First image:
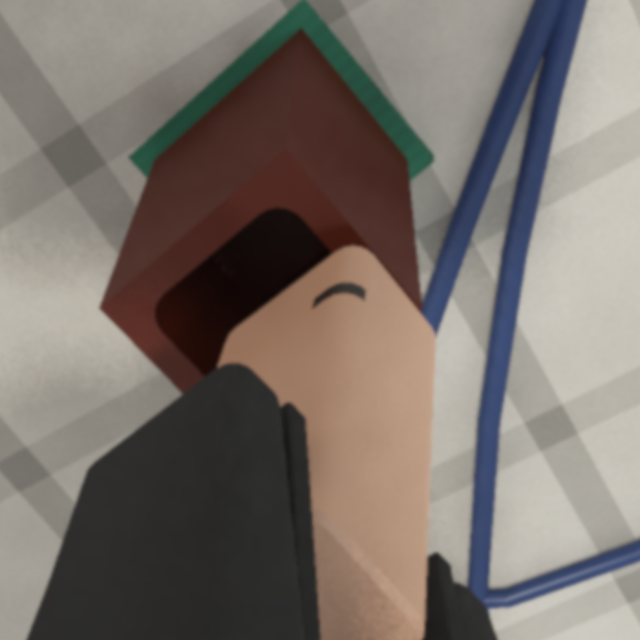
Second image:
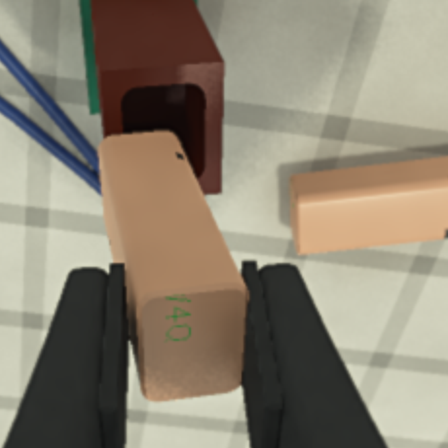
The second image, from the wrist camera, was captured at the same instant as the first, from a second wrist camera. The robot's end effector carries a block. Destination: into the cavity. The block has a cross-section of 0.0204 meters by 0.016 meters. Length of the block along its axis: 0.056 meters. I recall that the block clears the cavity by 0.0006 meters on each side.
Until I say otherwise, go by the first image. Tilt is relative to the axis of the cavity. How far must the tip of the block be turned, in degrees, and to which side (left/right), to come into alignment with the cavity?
4 degrees, left
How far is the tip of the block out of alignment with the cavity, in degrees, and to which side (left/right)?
4 degrees, right
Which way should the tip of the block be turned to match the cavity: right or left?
Left
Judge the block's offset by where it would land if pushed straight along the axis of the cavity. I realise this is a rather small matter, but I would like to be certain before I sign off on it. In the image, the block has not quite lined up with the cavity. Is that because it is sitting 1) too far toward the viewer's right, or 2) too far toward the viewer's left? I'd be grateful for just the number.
1
